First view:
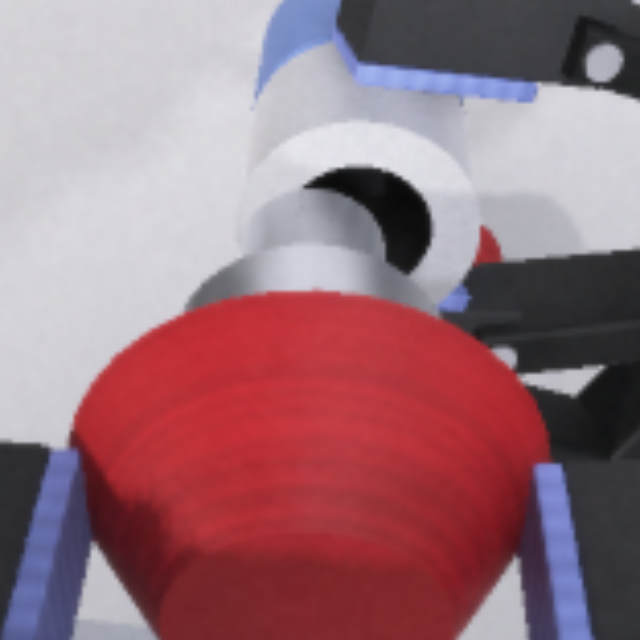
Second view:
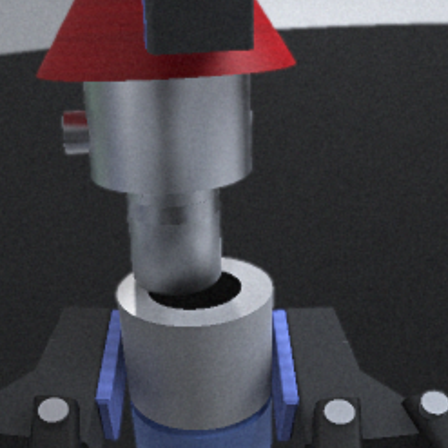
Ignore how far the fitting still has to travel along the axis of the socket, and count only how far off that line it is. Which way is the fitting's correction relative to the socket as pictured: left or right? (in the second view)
Right

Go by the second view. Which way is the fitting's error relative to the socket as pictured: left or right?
Left

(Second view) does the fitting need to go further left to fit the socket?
no

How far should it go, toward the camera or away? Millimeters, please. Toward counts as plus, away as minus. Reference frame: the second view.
+4.6 mm
